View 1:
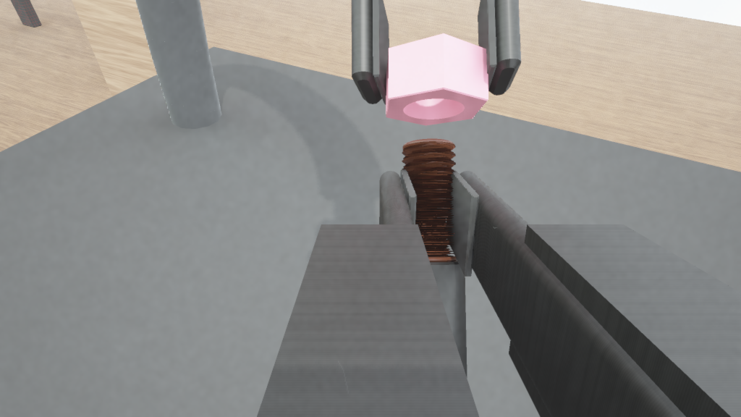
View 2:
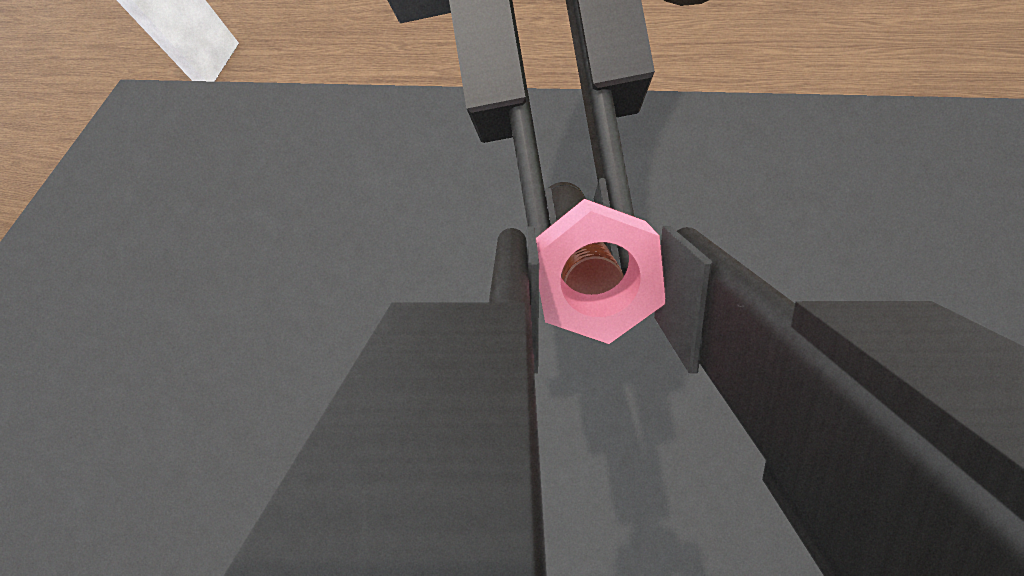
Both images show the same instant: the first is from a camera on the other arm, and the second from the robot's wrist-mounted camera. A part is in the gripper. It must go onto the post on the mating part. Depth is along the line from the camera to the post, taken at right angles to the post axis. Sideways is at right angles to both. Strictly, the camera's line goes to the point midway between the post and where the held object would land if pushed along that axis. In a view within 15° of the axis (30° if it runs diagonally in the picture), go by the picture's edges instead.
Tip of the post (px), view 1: (428, 145)
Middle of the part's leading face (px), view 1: (433, 109)
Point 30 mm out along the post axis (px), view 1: (427, 48)
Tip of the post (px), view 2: (594, 286)
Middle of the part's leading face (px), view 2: (593, 261)
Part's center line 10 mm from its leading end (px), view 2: (598, 275)
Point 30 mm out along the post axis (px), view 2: (614, 337)
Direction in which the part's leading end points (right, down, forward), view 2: [0.03, -0.34, 0.94]
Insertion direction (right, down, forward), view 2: [0.02, -0.34, 0.94]
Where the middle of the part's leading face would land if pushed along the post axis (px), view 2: (589, 252)
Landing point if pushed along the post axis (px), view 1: (433, 136)
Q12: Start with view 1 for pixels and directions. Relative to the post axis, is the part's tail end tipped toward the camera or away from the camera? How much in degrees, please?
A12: 0°
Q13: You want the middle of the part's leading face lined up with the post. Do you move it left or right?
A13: Left
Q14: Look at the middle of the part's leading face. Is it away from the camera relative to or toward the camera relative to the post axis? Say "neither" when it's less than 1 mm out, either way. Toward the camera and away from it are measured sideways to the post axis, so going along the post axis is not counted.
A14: Toward
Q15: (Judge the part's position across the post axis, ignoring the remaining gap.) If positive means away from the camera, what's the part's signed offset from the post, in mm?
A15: -9 mm
